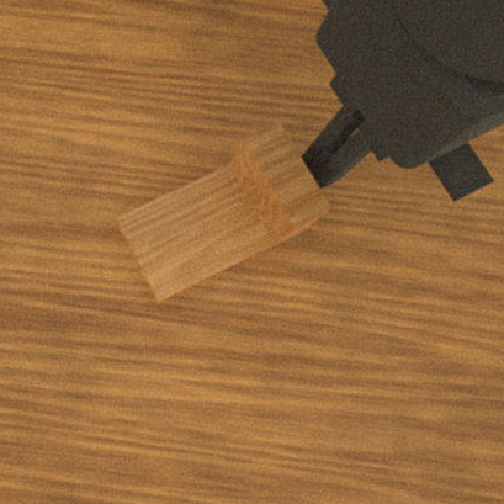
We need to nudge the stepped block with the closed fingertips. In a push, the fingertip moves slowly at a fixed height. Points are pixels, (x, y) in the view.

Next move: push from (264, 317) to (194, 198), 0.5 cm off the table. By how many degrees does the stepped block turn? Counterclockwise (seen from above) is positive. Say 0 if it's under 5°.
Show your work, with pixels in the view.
In the view, it goes mostly up.
The center of mass is at (238, 207). Projected to the push's height, it's at (234, 213).
The push's line passes left of the center of mass.
Pushing up, left of the center of mass, turns it clockwise.
Answer: -50
